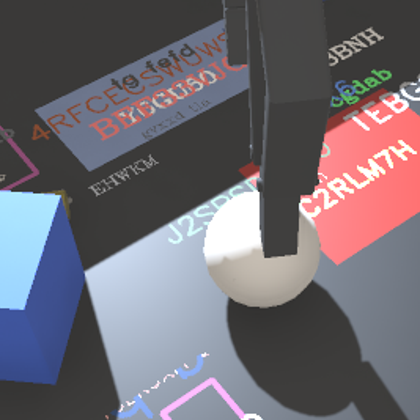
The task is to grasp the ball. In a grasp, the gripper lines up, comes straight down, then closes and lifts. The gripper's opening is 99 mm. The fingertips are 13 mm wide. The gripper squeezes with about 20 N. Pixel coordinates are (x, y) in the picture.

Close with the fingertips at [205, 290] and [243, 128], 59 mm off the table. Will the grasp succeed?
No
